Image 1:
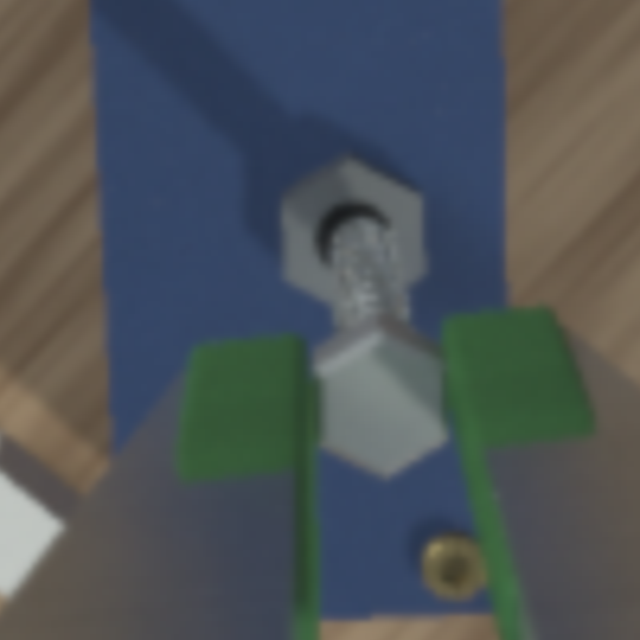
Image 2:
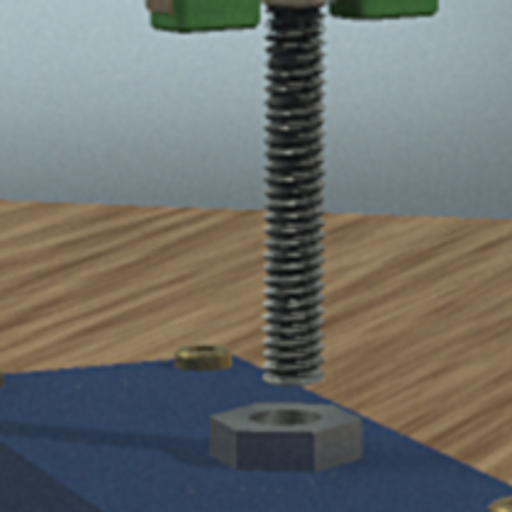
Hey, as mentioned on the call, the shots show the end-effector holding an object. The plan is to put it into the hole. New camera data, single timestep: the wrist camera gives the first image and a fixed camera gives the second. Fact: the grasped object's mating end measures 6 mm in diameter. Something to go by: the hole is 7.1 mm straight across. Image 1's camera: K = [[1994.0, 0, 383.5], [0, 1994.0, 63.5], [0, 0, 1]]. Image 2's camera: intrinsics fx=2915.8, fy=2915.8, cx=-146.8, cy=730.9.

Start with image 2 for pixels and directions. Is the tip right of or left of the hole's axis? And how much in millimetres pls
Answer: 0.7 mm right
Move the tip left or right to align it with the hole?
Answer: Left
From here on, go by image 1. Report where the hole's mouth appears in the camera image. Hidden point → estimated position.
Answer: [353, 239]
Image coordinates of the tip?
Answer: [363, 249]
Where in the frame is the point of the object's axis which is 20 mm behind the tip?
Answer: [371, 317]
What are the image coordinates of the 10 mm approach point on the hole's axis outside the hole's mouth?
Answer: [356, 269]
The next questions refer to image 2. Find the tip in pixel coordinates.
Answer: [293, 380]
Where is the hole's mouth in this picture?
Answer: [285, 417]
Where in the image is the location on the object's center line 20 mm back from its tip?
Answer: [294, 170]
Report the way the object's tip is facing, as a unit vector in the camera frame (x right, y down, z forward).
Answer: [0.04, 0.95, 0.31]
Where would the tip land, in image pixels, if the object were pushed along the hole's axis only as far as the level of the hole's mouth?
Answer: [292, 416]
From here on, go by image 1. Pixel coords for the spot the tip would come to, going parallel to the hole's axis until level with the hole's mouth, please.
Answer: [362, 239]
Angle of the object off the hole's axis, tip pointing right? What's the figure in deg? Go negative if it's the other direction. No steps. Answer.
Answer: 0
